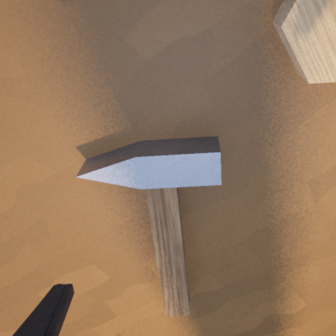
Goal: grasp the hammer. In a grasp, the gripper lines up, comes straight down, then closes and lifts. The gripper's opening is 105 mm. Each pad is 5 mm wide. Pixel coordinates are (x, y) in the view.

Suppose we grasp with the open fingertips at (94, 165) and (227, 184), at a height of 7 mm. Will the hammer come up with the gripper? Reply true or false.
false
